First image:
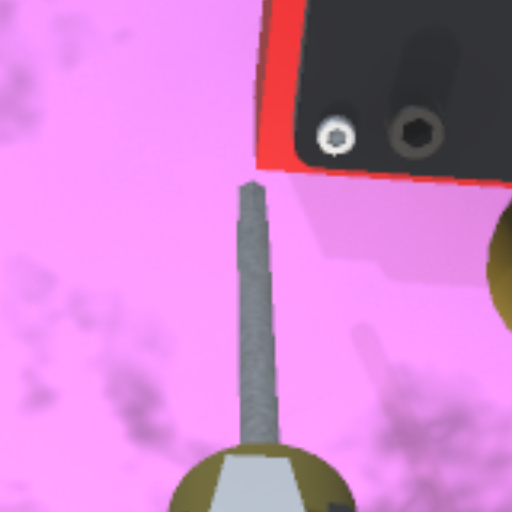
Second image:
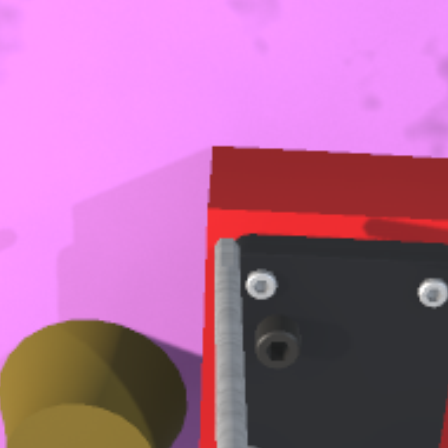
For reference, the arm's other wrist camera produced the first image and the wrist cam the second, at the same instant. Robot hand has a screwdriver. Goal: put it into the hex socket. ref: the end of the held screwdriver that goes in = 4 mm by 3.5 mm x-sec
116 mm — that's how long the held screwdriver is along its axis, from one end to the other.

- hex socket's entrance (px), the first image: (417, 133)
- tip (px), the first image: (251, 193)
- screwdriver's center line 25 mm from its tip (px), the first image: (254, 277)
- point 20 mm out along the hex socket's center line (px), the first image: (433, 200)
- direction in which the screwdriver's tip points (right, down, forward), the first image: [-0.02, -0.27, 0.96]
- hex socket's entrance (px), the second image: (278, 351)
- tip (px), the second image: (226, 246)
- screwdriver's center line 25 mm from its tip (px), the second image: (228, 328)
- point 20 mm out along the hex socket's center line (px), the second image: (279, 419)
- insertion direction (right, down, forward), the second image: [-0.02, -0.54, 0.84]
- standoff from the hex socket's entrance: 2 mm
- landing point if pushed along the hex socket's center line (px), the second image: (226, 241)
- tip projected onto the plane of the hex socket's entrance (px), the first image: (251, 187)
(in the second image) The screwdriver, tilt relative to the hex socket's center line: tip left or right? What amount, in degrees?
2° left
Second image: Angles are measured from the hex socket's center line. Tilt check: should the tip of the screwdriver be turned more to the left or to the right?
right
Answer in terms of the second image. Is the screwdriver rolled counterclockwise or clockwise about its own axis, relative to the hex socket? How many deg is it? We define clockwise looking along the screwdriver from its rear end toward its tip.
2° counterclockwise
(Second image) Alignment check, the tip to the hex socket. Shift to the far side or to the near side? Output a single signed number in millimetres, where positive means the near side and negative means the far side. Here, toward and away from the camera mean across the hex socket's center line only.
-21
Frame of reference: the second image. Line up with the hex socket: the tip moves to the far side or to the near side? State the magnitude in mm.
21 mm to the far side
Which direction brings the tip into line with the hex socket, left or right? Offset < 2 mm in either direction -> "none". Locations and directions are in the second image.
right
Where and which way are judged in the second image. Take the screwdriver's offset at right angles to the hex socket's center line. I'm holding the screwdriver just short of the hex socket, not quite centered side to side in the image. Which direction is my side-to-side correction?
Rightward.
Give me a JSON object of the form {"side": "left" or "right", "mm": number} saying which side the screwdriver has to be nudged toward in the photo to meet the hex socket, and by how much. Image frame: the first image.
{"side": "right", "mm": 23}
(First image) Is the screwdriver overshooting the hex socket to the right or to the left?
left
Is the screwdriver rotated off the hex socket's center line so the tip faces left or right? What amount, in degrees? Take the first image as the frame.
0°
